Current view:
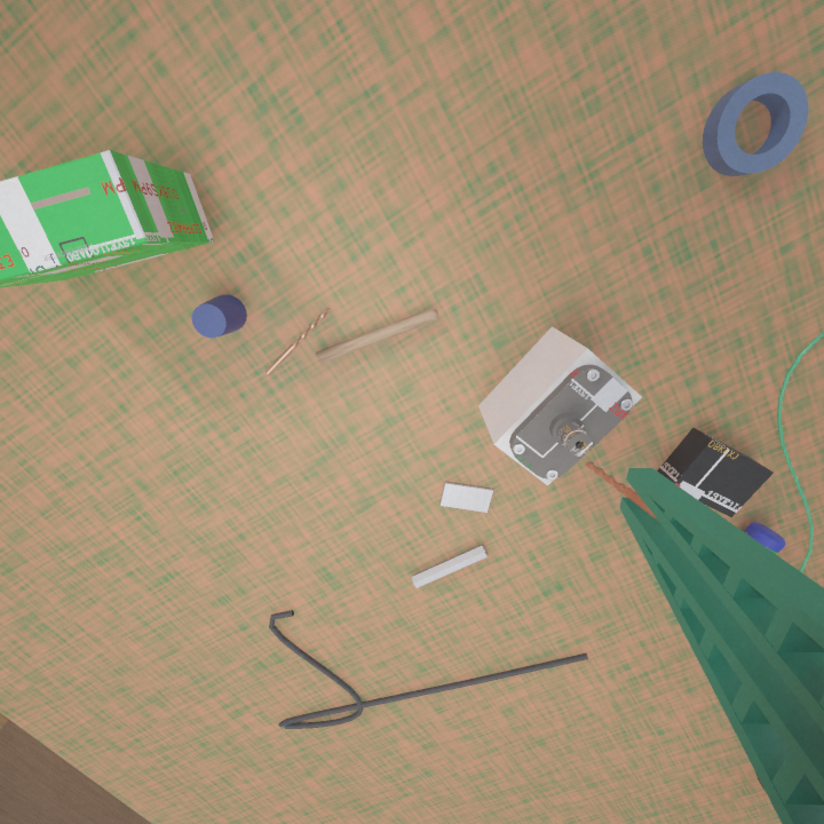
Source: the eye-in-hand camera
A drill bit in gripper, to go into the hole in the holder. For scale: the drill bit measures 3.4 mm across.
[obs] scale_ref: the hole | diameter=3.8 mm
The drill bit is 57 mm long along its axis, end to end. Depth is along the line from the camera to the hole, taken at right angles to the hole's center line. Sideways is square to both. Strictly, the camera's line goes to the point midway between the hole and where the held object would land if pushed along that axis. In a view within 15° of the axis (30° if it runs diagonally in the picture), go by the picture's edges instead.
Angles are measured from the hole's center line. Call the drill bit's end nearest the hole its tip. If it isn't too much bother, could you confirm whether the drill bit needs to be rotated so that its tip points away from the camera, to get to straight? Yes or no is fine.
No
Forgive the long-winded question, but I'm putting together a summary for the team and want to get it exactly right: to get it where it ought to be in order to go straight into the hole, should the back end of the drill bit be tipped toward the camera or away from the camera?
Away
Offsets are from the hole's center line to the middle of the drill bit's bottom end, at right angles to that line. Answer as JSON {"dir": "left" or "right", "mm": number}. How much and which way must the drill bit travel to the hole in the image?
{"dir": "right", "mm": 1.9}
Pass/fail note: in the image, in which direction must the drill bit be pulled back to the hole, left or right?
Right
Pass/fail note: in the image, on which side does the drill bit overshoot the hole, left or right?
Left
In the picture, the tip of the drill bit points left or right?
left
